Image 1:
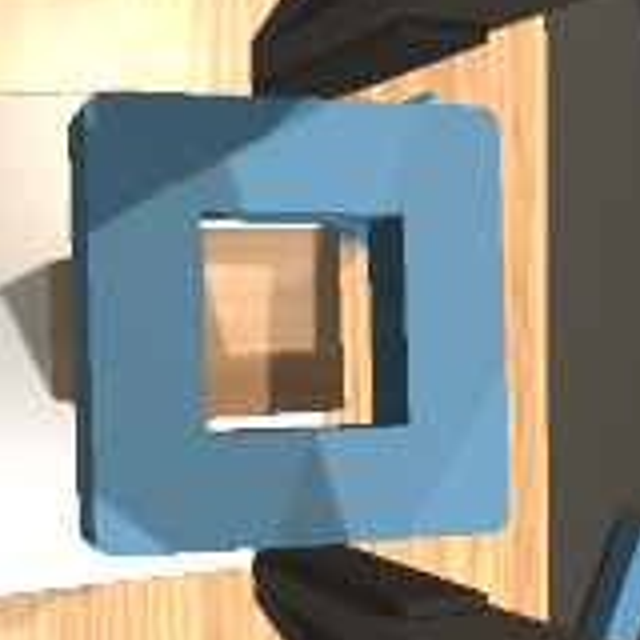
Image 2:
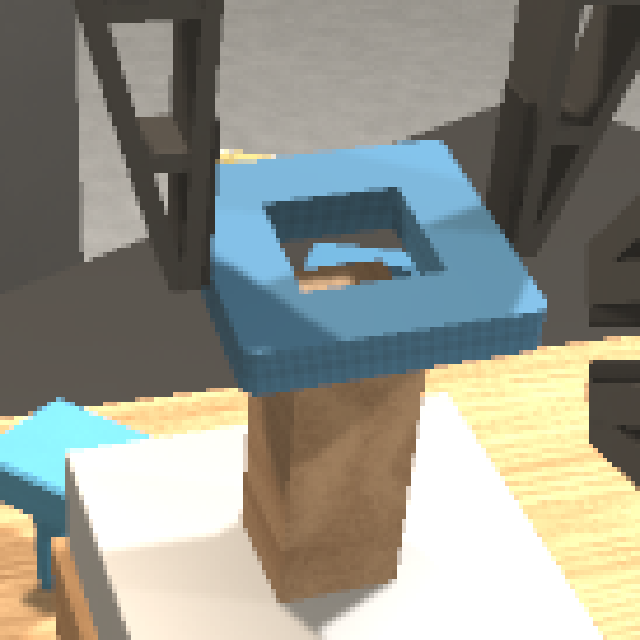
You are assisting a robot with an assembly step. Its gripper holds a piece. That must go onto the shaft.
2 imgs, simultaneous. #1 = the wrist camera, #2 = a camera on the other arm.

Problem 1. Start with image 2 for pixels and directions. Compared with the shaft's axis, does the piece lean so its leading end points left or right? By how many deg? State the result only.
right, 1°
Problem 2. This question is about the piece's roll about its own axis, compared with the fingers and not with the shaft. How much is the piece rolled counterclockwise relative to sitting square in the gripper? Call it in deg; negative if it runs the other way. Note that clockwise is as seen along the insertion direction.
0
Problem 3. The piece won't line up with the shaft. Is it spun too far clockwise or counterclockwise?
It's spun 2° too far clockwise.
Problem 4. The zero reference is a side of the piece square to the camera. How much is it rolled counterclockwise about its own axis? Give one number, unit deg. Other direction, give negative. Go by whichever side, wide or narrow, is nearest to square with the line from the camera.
21
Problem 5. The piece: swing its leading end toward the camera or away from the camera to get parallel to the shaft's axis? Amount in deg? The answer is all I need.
toward, 4°
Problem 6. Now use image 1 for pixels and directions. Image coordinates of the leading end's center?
(277, 325)
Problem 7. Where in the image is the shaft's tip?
(258, 322)
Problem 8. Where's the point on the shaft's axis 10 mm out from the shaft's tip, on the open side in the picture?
(303, 319)
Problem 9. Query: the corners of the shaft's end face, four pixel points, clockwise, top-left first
(166, 228), (338, 226), (345, 410), (174, 422)
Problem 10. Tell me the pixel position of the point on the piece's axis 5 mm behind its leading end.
(297, 322)
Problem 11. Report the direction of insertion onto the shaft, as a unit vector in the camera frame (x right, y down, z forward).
[-0.31, -0.01, 0.95]
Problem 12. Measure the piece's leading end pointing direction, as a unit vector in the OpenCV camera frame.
[-0.25, 0.02, 0.97]
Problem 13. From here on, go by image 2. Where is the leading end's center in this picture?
(348, 278)
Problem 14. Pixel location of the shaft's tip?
(342, 304)
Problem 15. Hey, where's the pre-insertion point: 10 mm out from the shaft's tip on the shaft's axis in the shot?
(349, 245)
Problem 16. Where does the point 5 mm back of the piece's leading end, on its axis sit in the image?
(350, 250)
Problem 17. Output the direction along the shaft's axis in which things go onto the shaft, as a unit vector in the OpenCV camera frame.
[-0.11, 0.78, 0.61]
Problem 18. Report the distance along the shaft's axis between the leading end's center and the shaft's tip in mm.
4.4 mm
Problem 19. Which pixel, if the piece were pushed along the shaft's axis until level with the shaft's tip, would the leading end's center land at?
(345, 304)
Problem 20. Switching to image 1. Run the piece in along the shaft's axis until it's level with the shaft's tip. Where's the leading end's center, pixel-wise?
(258, 325)
